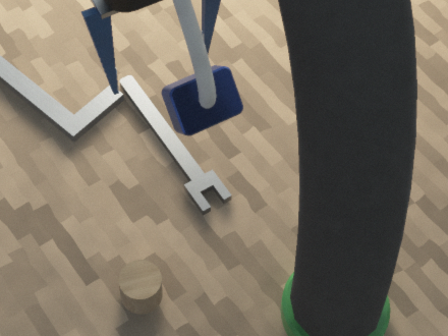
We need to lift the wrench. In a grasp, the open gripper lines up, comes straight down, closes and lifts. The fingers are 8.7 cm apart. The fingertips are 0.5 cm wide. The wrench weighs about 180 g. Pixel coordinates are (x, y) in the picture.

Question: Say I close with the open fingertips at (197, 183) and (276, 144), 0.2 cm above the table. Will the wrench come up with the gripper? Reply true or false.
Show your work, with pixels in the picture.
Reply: Way in: a finger hits the wrench at (197, 182).
Answer: false
